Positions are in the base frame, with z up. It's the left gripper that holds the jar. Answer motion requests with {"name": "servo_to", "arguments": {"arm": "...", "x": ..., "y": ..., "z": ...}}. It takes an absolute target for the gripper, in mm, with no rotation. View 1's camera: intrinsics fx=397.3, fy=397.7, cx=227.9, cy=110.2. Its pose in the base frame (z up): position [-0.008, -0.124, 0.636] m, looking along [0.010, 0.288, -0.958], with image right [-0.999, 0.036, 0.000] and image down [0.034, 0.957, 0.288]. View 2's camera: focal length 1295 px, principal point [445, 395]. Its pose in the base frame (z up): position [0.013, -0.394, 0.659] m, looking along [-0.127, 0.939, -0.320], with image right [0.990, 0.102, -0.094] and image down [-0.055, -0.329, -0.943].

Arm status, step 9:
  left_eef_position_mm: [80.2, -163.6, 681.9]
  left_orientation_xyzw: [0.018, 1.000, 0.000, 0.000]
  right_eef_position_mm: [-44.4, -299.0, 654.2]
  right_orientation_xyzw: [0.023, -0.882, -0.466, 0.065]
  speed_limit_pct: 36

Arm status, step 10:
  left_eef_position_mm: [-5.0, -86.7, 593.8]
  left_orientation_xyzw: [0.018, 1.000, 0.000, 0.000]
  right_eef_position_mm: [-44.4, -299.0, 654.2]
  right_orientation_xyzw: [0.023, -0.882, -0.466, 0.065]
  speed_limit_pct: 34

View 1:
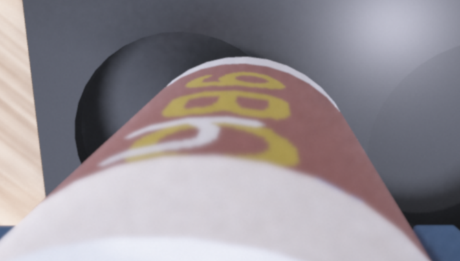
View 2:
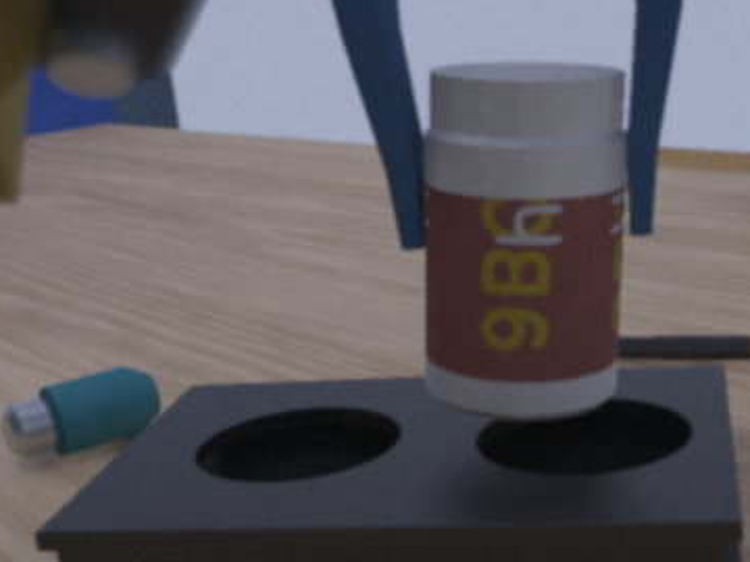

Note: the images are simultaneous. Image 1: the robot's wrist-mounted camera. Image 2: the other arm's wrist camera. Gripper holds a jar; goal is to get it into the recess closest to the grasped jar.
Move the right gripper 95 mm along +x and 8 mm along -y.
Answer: {"name": "servo_to", "arguments": {"arm": "right", "x": 50.6, "y": -307.0, "z": 654.2}}
